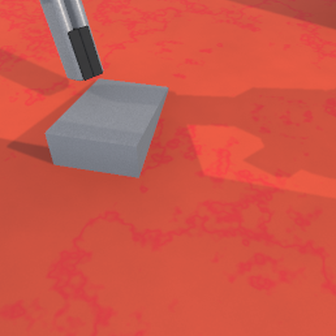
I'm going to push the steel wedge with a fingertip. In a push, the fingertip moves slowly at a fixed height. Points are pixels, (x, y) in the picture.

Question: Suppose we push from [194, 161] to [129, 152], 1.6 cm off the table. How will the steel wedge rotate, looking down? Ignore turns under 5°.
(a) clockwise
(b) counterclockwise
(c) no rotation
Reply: a
